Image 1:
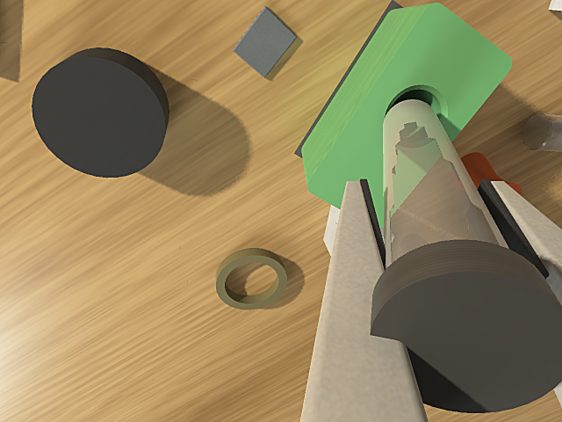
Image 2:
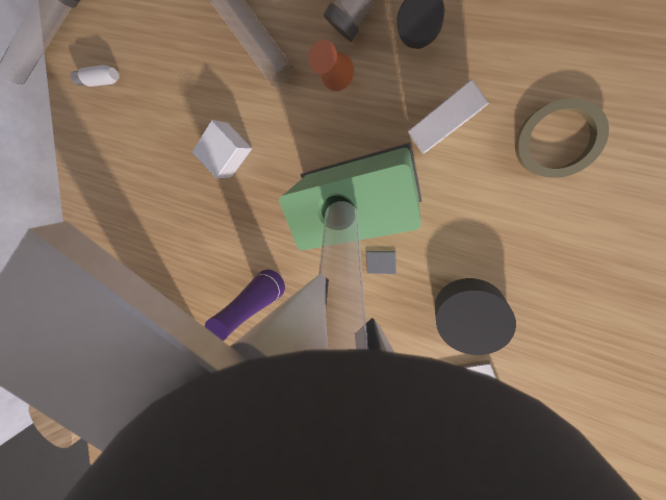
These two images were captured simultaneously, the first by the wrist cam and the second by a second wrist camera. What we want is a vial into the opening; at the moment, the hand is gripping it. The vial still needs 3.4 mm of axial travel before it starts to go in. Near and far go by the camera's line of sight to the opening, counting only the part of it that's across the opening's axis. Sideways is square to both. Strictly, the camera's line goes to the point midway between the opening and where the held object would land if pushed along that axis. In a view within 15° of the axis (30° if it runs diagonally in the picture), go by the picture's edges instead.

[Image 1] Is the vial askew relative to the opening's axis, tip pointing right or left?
Right

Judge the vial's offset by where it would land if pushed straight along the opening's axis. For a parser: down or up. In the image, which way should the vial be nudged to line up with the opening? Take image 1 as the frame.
up

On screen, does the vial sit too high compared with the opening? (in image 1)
No

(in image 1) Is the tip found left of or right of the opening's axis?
Left

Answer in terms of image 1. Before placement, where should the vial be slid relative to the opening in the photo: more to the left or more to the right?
It should be slid more to the right.

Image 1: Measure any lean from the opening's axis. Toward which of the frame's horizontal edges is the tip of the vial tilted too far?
Toward the top edge

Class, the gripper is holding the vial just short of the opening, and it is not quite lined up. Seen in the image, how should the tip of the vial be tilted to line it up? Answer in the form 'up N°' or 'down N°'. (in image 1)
down 2°
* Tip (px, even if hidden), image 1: [409, 125]
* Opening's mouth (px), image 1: [416, 117]
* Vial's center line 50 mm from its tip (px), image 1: [420, 169]
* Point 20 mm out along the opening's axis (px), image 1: [433, 129]
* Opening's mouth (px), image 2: [336, 212]
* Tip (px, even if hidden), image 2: [341, 215]
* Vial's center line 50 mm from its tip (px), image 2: [340, 266]
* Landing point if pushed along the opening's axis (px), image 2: [342, 213]
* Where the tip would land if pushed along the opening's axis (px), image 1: [407, 123]
